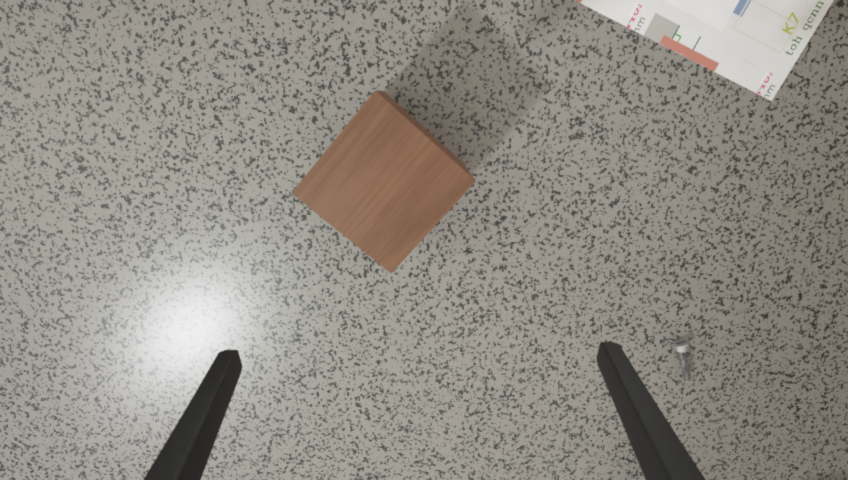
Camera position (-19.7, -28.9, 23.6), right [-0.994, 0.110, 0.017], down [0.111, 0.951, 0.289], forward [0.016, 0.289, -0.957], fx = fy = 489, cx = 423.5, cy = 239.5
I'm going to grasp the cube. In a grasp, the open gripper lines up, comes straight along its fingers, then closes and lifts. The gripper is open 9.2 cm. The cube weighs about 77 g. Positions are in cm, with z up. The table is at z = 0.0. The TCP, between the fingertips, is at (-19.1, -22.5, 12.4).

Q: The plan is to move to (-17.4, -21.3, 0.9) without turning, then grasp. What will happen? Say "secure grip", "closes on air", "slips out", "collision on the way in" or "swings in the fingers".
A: closes on air
